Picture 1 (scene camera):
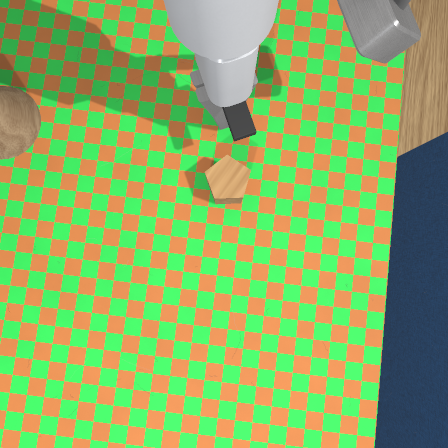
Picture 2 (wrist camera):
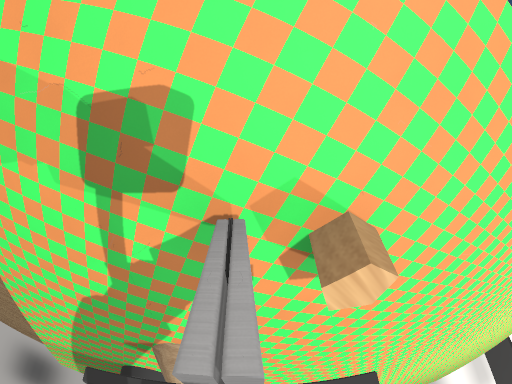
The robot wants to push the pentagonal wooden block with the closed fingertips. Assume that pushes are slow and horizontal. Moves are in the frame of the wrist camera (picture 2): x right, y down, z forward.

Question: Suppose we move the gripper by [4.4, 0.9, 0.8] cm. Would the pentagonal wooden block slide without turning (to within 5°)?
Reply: Yes.

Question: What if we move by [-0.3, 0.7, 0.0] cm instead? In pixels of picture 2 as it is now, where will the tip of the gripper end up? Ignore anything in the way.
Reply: [225, 242]
